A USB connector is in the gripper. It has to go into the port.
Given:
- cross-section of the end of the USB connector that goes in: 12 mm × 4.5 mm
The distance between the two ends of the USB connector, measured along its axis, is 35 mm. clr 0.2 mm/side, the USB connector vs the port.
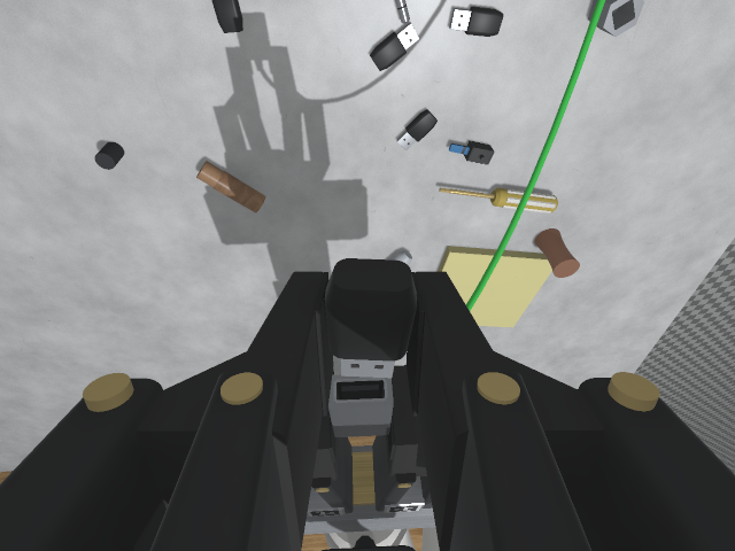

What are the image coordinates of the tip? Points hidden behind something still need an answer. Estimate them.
(366, 368)

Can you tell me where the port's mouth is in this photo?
(360, 390)

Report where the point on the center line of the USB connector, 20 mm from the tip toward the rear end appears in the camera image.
(369, 322)

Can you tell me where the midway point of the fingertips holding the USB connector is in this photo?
(369, 321)

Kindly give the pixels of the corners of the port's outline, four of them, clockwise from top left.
(336, 382), (383, 380), (385, 398), (336, 400)

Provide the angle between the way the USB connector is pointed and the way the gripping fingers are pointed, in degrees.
66°

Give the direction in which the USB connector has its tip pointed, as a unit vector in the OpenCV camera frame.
[-0.03, 0.64, 0.77]

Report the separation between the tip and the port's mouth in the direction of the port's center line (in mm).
10.6 mm

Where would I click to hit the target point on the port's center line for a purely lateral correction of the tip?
(359, 371)

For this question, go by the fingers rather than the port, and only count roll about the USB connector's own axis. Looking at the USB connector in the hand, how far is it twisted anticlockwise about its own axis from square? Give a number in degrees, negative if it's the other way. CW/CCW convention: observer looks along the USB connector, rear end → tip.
-2

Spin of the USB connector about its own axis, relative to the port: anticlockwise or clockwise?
clockwise

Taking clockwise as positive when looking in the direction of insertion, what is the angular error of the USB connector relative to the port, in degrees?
4°

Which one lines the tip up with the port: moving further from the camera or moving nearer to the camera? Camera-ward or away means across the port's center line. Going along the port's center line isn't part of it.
nearer

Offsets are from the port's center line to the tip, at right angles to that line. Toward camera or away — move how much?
0.8 mm toward the camera.

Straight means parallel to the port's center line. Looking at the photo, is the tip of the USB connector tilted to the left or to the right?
To the left.

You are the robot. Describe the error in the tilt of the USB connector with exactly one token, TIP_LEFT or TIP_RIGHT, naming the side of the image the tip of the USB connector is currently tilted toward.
TIP_LEFT

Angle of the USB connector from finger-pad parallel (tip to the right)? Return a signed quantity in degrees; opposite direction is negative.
-2
